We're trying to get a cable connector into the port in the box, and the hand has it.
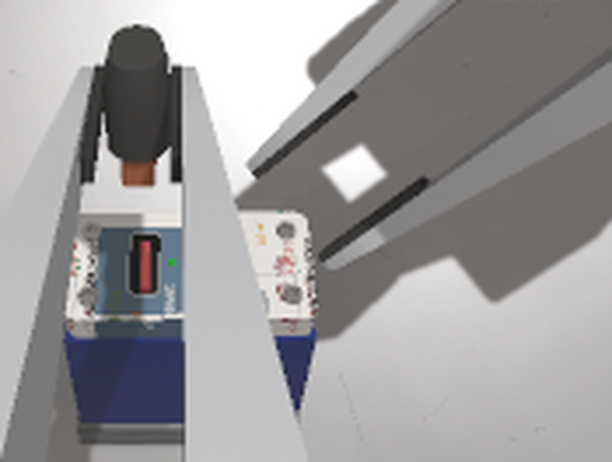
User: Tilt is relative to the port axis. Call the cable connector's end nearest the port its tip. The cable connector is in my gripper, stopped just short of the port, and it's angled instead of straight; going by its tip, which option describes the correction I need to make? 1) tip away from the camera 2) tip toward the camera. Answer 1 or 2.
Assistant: 1
